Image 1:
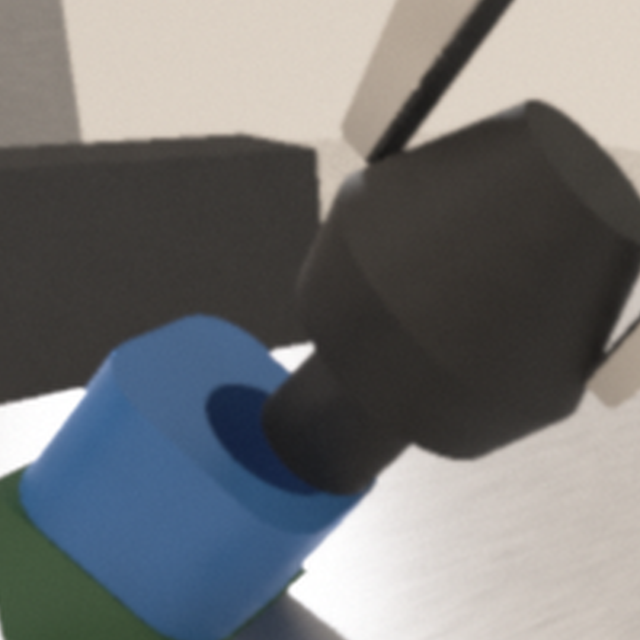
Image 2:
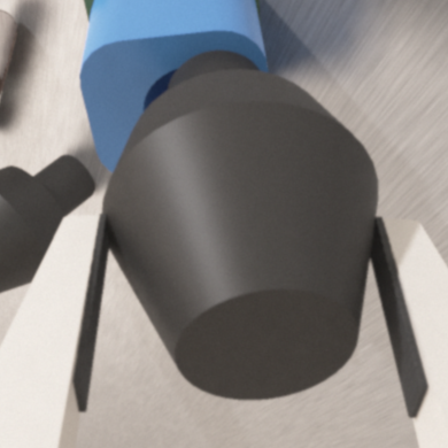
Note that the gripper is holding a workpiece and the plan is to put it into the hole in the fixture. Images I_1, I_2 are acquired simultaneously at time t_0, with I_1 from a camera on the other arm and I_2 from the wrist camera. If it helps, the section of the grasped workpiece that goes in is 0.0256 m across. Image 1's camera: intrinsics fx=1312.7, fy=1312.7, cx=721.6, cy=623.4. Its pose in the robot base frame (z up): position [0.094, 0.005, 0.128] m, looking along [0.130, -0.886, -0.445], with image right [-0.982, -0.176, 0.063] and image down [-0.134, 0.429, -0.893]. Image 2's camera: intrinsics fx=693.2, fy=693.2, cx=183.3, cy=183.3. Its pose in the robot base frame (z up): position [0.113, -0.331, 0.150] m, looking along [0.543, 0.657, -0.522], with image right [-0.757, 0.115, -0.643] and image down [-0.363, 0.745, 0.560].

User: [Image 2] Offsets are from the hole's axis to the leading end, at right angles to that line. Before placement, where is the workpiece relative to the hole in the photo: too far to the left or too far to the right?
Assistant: It's too far to the right.

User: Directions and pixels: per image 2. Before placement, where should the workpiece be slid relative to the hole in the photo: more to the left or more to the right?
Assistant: It should be slid more to the left.

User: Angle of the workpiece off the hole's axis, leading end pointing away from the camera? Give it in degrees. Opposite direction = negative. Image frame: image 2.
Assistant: 0

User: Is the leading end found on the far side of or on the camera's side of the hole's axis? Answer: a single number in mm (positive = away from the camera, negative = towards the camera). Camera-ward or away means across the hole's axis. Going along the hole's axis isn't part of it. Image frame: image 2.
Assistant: -7

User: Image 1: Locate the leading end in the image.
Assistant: (313, 447)

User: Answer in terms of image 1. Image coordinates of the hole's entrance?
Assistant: (273, 439)

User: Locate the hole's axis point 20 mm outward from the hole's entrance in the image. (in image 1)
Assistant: (330, 370)

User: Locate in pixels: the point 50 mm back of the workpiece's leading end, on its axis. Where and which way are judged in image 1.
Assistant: (478, 285)

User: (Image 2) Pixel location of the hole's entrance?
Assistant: (195, 111)

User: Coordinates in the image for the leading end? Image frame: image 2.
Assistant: (215, 91)

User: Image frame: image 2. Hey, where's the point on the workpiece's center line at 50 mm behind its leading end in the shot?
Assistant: (242, 225)

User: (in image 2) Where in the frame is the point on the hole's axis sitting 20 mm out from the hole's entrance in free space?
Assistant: (197, 158)

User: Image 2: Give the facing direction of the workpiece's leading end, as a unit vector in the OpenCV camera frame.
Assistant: [-0.07, -0.66, 0.75]

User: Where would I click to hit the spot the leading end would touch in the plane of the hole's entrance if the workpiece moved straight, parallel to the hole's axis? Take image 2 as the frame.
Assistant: (215, 88)

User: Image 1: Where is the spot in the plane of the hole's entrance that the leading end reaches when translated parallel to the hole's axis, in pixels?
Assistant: (311, 450)
